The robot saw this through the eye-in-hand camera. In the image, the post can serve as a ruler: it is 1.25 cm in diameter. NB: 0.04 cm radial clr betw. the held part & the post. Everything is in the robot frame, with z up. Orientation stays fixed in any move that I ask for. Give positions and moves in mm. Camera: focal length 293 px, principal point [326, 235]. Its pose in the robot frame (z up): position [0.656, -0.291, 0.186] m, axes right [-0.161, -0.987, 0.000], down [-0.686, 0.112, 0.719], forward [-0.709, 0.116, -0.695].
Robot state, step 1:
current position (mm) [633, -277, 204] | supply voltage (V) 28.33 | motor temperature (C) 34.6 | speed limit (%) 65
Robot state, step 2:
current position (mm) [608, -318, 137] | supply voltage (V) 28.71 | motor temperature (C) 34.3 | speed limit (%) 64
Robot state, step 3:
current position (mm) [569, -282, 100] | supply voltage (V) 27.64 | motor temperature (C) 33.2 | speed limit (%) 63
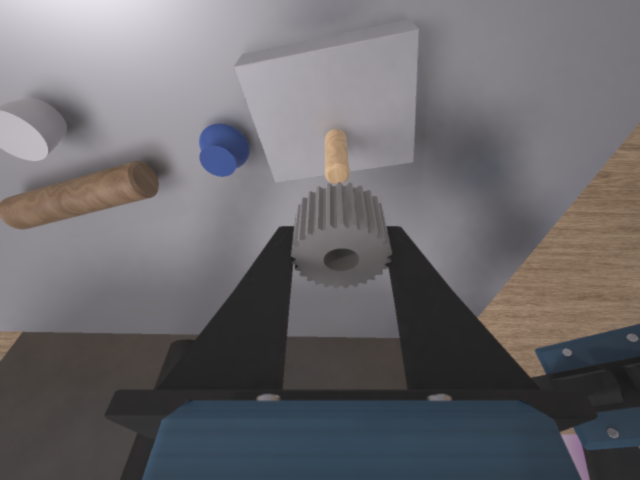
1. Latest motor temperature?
33.2 C
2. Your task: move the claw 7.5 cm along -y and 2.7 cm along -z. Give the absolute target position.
[569, -357, 73]
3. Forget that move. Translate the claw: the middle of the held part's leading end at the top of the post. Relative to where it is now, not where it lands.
[0, 0, -31]
